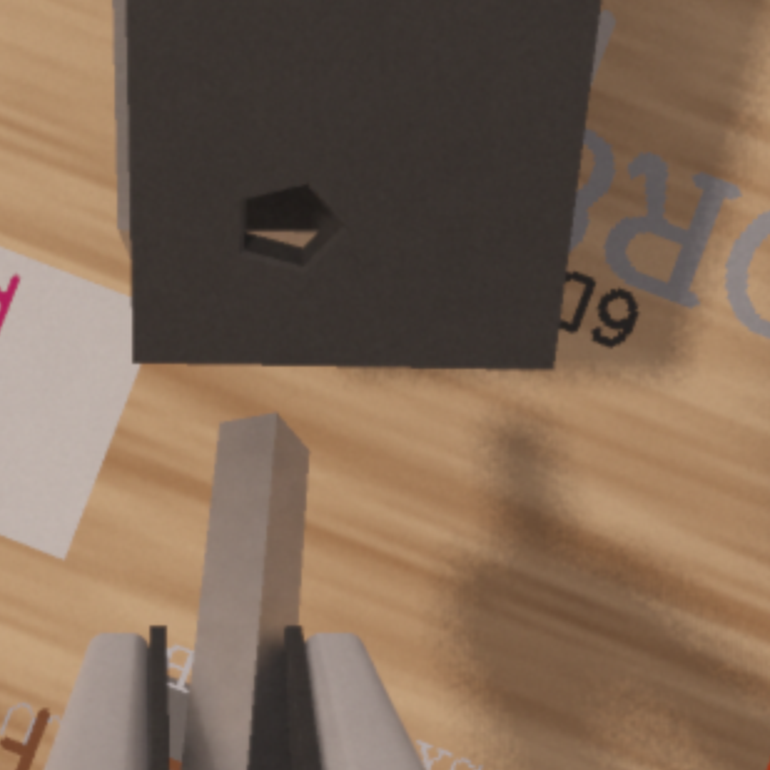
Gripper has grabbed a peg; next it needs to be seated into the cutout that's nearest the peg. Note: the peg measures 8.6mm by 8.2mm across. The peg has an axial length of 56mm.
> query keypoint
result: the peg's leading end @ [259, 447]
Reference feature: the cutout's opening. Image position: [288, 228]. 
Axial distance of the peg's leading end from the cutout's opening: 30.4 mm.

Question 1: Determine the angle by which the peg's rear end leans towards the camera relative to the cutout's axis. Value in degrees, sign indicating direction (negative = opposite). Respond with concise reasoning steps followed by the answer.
Tip at [259, 447]
30 mm back along its center line: [237, 695]
If it were straight, that would be at [258, 694]
The difference has a component of 1.2 px farther from the camera
At about 8.55 px/mm, that's 1.2 / 8.55 = 0.1 mm
Its rear end leans asin(0.1 / 30) = 0° that way
=> 0

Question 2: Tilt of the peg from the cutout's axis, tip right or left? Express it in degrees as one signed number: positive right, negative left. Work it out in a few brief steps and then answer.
Tip at [259, 447]
30 mm back along its center line: [237, 695]
If it were straight, that would be at [258, 694]
The difference has a component of 21.6 px left
At about 12.49 px/mm, that's 21.6 / 12.49 = 1.7 mm
Its rear end leans asin(1.7 / 30) = 3° that way, so its tip points right
=> 3

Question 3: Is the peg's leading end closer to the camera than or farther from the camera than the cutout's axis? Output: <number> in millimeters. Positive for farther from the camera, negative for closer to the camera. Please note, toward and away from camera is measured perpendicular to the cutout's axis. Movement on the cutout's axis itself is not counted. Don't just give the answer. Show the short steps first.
Tip at [259, 447], cutout at [288, 228]
Gap along the axis ≈ 30.4 mm
Pushed straight in, it lands at [260, 246]
Its miss has a component of 17.9 px farther from the camera
Scale that way ≈ 8.13 px/mm
Offset = 17.9 / 8.13 = 2.2 mm
=> 2.2

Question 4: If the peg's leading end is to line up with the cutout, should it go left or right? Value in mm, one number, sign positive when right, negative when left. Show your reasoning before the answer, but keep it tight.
Tip at [259, 447], cutout at [288, 228]
Gap along the axis ≈ 30.4 mm
Pushed straight in, it lands at [260, 246]
Its miss has a component of 28.2 px left
Scale that way ≈ 10.06 px/mm
Offset = 28.2 / 10.06 = 2.8 mm
=> 2.8
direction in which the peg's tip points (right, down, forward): [0.10, -0.64, 0.76]
